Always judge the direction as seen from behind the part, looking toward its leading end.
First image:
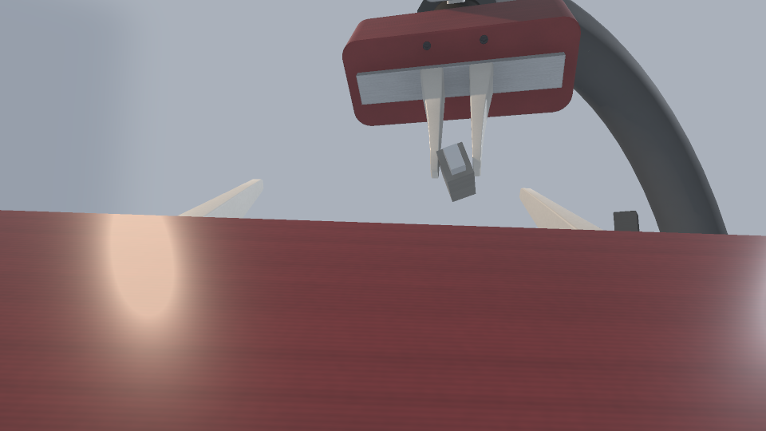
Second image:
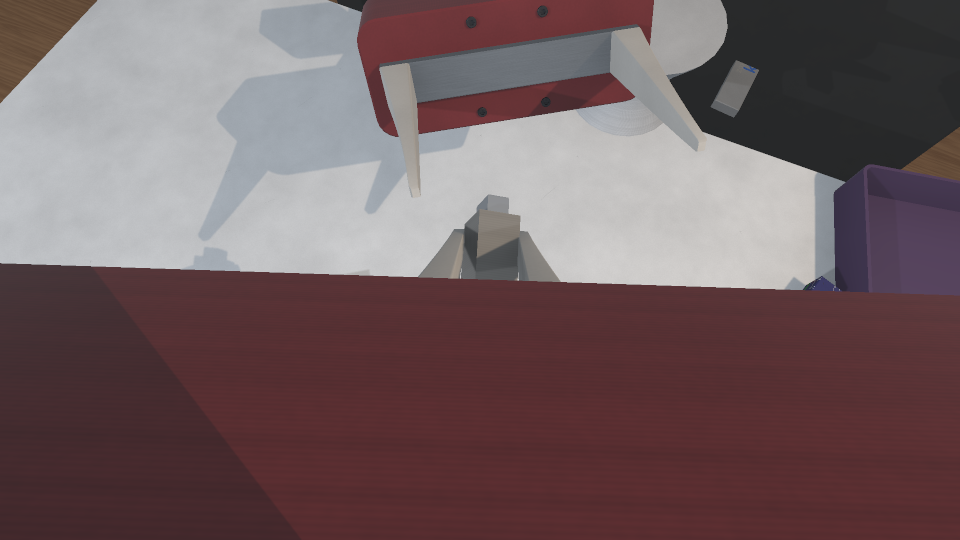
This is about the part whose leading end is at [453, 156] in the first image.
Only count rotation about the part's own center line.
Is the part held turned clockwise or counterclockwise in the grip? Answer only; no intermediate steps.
Clockwise
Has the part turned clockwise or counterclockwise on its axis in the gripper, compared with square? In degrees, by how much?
Clockwise, 18 degrees
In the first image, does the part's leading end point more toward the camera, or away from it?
Toward
